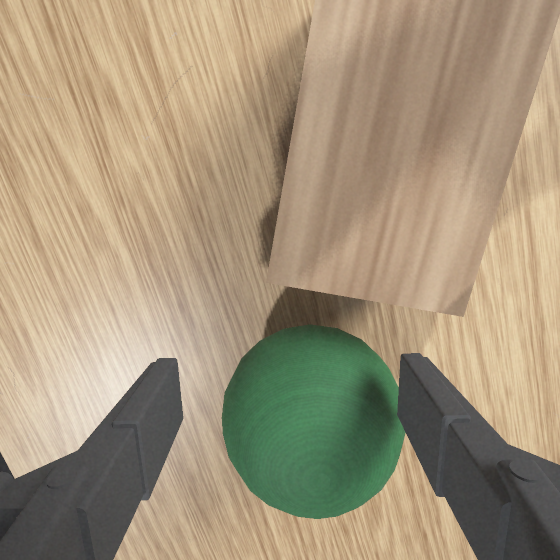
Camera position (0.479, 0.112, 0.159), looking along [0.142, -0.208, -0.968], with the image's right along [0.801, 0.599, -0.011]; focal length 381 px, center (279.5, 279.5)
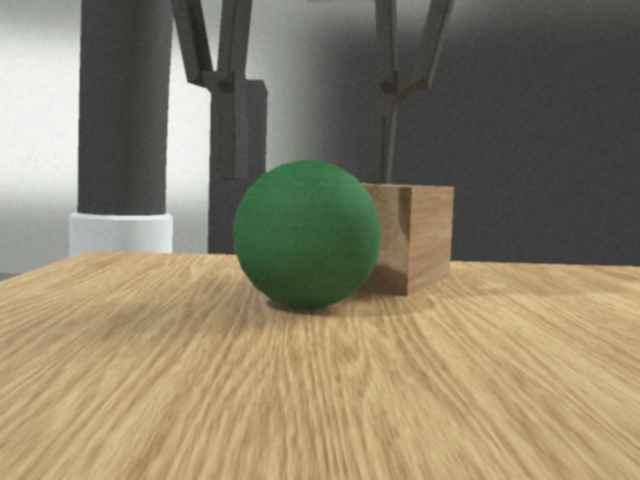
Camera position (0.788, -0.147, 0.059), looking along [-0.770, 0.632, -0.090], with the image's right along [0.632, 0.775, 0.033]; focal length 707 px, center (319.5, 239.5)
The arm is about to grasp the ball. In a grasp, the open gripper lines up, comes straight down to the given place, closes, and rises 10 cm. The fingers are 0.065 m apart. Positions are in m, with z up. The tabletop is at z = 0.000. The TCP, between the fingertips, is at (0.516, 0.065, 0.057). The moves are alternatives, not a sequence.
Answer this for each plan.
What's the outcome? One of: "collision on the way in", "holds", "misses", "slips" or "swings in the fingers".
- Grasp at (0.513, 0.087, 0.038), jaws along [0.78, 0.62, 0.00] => collision on the way in
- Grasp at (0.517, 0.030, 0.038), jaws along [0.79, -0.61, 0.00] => slips
